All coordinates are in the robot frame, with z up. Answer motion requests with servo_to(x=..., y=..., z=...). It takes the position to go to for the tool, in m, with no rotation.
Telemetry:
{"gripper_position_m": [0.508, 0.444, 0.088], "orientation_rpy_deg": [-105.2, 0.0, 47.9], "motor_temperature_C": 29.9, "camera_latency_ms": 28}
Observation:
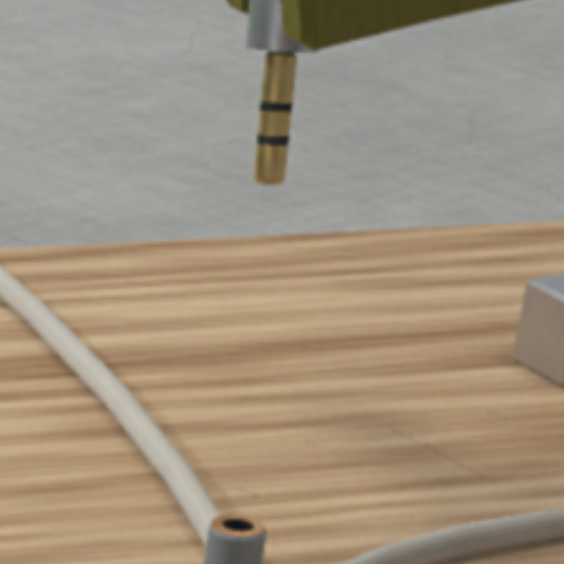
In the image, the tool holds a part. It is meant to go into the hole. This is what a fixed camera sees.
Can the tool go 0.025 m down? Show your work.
Now at [0.508, 0.444, 0.088]
Move by [0.000, 0.000, -0.025]
x: 0.508 + 0.000 = 0.508
y: 0.444 + 0.000 = 0.444
z: 0.088 - 0.025 = 0.063
Final answer: servo_to(x=0.508, y=0.444, z=0.063)

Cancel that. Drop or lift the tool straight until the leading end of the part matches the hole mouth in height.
servo_to(x=0.508, y=0.444, z=0.048)
